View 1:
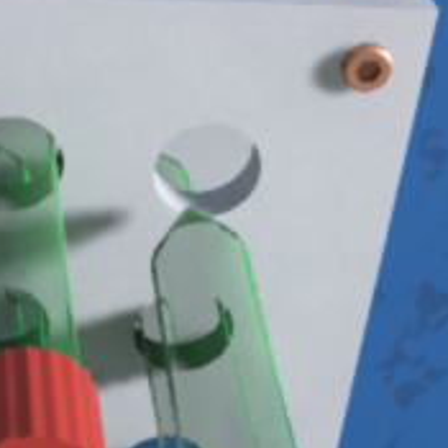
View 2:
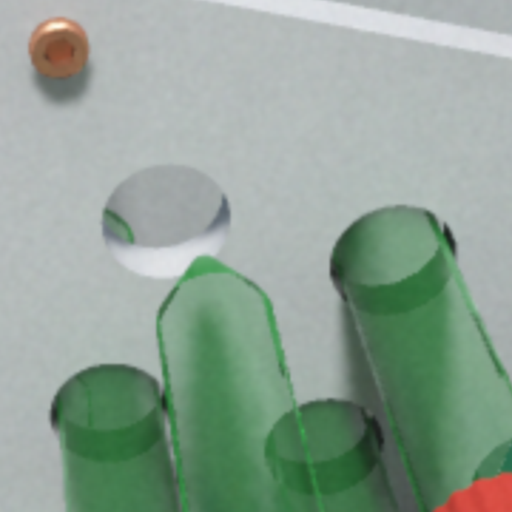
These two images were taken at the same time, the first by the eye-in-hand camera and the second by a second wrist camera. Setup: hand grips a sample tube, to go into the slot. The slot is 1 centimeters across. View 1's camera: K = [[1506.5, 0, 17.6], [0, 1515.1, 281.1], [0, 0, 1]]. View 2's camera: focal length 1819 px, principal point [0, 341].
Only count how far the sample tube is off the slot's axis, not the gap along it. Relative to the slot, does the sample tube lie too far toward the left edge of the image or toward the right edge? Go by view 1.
It lies too far toward the left edge.
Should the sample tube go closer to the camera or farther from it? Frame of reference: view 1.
Closer
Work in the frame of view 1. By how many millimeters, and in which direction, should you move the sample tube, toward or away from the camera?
2 mm toward the camera
